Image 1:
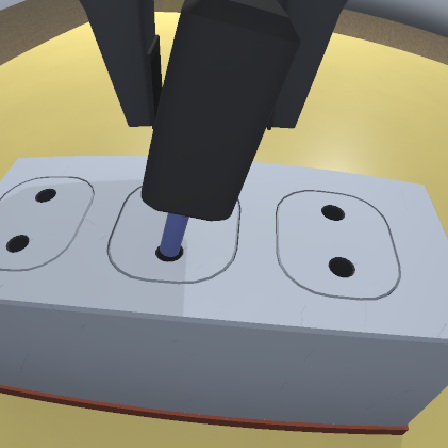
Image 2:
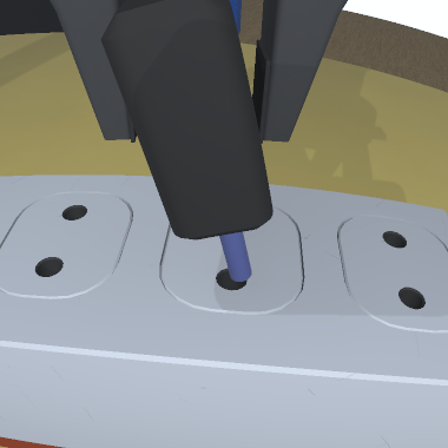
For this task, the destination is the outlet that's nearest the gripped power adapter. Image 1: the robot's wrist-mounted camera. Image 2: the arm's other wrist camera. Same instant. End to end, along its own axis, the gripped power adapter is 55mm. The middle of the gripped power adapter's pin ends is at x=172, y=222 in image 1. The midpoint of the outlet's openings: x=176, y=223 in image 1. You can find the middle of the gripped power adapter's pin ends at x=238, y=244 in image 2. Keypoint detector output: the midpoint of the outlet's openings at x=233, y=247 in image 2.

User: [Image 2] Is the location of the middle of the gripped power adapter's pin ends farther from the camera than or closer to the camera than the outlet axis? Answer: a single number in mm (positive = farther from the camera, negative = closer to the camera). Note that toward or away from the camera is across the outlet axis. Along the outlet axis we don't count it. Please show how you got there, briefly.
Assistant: Image 2: tip at x=238, y=244, outlet at x=233, y=247
Image 1: tip at x=172, y=222, outlet at x=176, y=223
Let g be the gap along the axis, d the offset away from image 2's camera, and s the offset to the right in image 2
s ≈ 1.0 mm
In image 2 it looks 0.8 mm out along the axis: 0.76 g + 0.65 d = 0.8
In image 1 it looks 0.3 mm out along the axis: 0.76 g - 0.64 d + 0.15 s = 0.3
Solving: g = 0.6 mm, d = 0.5 mm
Answer: 0.5

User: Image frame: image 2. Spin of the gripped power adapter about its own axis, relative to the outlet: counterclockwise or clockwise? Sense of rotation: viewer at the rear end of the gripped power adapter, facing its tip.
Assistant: Counterclockwise

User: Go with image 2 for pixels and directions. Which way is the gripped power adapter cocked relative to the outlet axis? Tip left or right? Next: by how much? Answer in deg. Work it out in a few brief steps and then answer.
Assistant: Tip at x=238, y=244
50 mm back along its center line: x=175, y=11
If it were straight, that would be at x=258, y=4
The difference has a component of 82.2 px left
At about 6.61 px/mm, that's 82.2 / 6.61 = 12.4 mm
Its rear end leans asin(12.4 / 50) = 14° that way, so its tip points right
Answer: Right, 14°
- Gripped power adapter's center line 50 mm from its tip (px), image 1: x=233, y=12
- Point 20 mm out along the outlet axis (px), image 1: x=171, y=150
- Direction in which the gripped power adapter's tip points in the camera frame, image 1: [-0.25, 0.58, 0.77]
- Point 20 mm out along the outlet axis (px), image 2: x=240, y=167
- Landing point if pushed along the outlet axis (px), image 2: x=238, y=246
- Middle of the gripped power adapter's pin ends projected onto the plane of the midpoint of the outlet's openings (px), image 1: x=172, y=224
